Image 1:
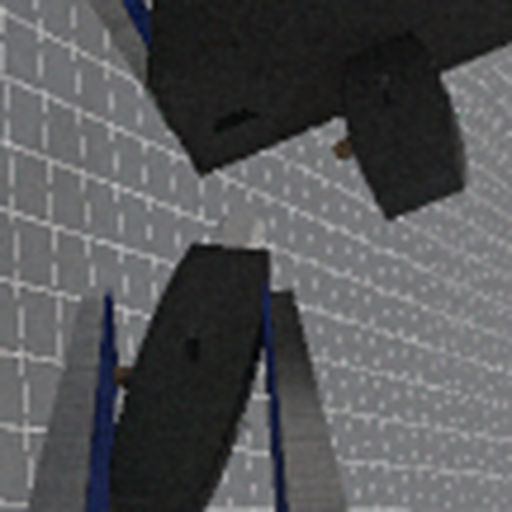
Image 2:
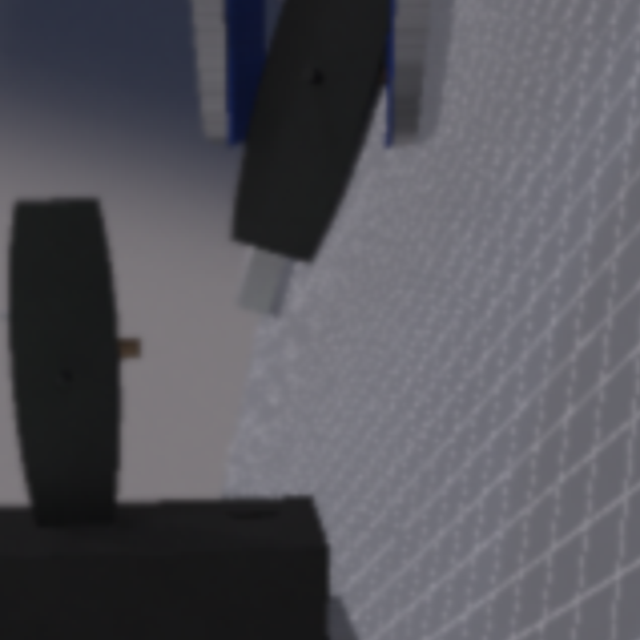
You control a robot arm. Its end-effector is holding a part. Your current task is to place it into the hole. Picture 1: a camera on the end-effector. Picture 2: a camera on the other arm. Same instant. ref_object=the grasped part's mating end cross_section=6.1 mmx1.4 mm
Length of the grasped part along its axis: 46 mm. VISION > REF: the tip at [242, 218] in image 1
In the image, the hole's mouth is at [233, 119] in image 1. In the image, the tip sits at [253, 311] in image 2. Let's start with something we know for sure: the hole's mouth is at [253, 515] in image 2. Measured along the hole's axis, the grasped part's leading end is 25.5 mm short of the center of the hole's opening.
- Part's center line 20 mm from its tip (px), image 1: [207, 330]
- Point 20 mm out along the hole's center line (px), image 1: [237, 188]
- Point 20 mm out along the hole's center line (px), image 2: [253, 359]
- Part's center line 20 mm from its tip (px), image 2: [304, 140]
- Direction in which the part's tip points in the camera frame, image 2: [-0.26, 0.91, 0.31]
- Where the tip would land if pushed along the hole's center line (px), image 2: [253, 511]
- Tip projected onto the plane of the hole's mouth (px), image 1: [236, 128]

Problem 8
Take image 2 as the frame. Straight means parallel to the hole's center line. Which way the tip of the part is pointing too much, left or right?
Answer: It points too much to the left.

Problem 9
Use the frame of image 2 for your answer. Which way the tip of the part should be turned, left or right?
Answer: It should be turned to the right.

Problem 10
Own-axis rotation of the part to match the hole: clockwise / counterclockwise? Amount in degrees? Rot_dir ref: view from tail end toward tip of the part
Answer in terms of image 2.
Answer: Can't tell exactly from this view: probably between 18 deg counterclockwise and 47 deg counterclockwise. A closer look or another angle would help.

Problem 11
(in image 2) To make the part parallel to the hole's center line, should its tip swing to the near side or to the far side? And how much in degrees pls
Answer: 6 deg to the far side

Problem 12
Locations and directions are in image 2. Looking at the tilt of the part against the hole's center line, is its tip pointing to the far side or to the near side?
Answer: Near side

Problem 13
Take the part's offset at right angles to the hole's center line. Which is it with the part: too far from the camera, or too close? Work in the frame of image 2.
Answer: Too far from the camera, 1 mm.

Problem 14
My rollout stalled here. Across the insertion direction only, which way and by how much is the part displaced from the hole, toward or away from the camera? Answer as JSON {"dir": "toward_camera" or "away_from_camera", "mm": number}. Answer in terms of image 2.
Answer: {"dir": "away_from_camera", "mm": 1}
